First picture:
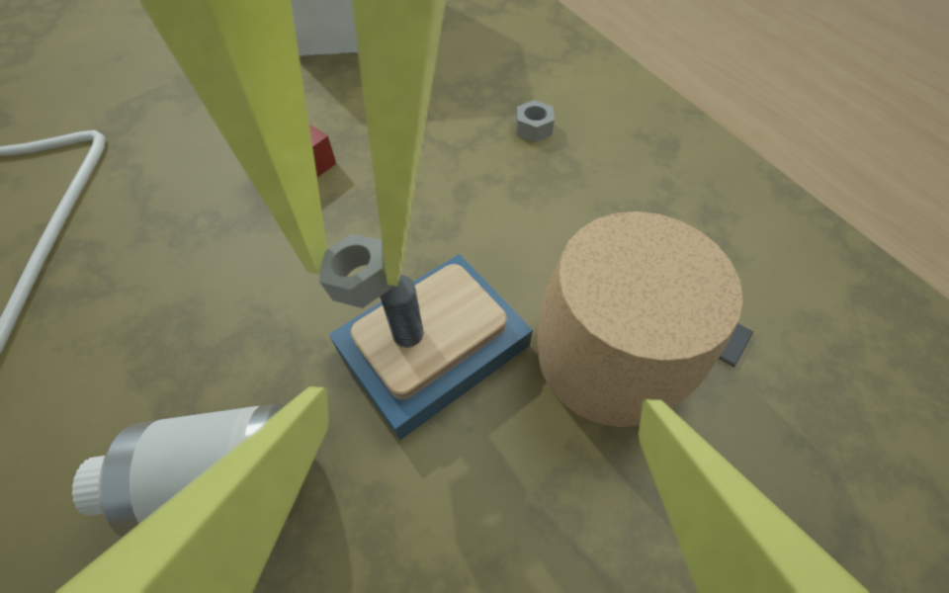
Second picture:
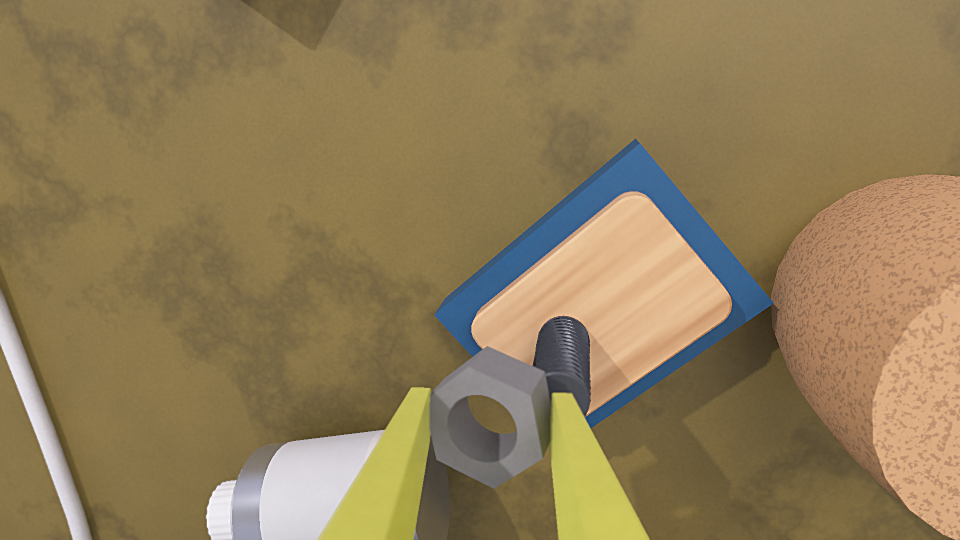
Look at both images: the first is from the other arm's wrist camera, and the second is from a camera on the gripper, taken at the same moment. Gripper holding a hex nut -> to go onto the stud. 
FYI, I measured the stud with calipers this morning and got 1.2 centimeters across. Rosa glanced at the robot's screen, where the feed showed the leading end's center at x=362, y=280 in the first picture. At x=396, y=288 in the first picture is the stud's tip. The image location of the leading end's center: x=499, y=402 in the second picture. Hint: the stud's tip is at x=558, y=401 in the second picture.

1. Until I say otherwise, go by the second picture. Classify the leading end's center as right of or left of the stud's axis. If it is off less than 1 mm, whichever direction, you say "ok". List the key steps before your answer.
Leading end at x=499, y=402, stud at x=558, y=401
Gap along the axis ≈ 2.8 mm
Pushed straight on, it lands at x=501, y=395
Its miss has a component of 56.9 px left
Scale that way ≈ 5.44 px/mm
Offset = 56.9 / 5.44 = 10.5 mm
Final answer: left
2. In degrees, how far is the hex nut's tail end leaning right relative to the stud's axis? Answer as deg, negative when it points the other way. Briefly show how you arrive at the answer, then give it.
Leading end at x=499, y=402
10 mm back along its center line: x=482, y=428
If it were straight, that would be at x=491, y=431
The difference has a component of 10.1 px left
At about 5.98 px/mm, that's 10.1 / 5.98 = 1.7 mm
Its tail end leans asin(1.7 / 10) = 10° that way, so its leading end points right
Final answer: -10
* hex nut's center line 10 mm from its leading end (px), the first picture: x=351, y=260
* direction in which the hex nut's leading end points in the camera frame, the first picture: [0.17, 0.57, 0.80]
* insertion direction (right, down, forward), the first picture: [0.01, 0.54, 0.84]
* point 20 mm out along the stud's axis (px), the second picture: x=552, y=463
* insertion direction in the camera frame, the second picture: [0.16, -0.28, 0.95]
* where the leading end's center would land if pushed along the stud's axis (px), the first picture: x=364, y=285
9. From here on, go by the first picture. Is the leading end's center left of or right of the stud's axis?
left
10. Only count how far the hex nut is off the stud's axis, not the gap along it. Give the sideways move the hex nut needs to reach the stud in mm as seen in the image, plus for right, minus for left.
+9.5 mm
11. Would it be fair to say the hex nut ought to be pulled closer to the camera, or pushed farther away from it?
pulled
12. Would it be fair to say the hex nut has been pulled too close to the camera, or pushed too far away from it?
pushed
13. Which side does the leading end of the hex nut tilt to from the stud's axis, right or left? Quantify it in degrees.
right, 8°
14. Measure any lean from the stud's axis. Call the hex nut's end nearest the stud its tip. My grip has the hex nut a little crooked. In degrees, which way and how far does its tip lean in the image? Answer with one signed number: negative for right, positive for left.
-8°
